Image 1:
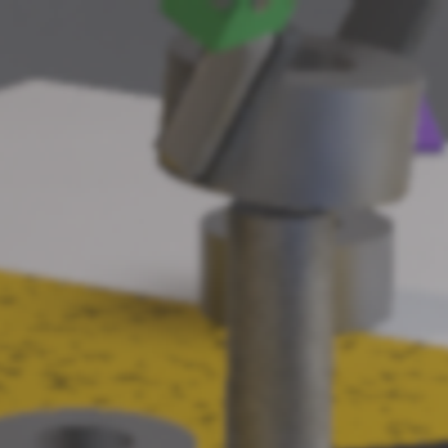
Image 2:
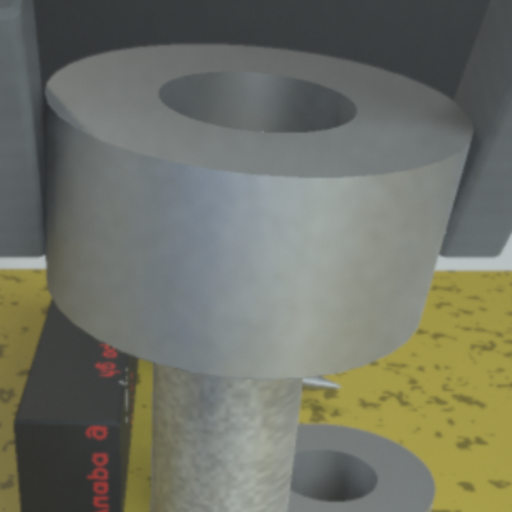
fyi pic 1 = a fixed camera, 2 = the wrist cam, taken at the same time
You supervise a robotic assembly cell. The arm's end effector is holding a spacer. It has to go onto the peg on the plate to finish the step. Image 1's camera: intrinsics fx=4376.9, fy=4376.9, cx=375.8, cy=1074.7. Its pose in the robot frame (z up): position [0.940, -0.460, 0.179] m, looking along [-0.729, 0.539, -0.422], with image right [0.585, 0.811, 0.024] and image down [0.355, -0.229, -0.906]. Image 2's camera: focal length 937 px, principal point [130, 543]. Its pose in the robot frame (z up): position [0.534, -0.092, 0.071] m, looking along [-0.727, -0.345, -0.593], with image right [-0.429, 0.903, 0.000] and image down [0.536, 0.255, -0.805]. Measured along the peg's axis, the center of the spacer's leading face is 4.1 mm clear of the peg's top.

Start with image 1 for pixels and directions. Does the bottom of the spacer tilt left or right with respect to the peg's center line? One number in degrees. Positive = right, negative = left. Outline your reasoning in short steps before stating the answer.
Bottom at [282, 176]
10 mm back along its center line: [290, 103]
If it were straight, that would be at [283, 103]
The difference has a component of 7.3 px right
At about 7.38 px/mm, that's 7.3 / 7.38 = 1.0 mm
Its tail end leans asin(1.0 / 10) = 6° that way, so its bottom points left
Answer: -6
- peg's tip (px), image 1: [281, 206]
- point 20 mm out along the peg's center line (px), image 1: [283, 59]
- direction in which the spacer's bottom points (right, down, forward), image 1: [-0.12, 0.90, 0.41]
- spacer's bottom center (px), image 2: [232, 283]
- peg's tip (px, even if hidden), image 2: [230, 323]
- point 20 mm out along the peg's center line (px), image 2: [245, 98]
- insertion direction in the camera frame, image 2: [0.00, 0.80, 0.59]
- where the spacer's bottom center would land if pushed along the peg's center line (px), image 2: [230, 324]
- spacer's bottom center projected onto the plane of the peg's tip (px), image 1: [281, 206]
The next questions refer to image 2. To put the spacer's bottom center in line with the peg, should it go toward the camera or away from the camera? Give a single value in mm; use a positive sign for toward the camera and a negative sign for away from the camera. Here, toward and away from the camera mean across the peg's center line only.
-0.2
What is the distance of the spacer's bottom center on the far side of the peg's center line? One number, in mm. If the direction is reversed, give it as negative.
-0.2
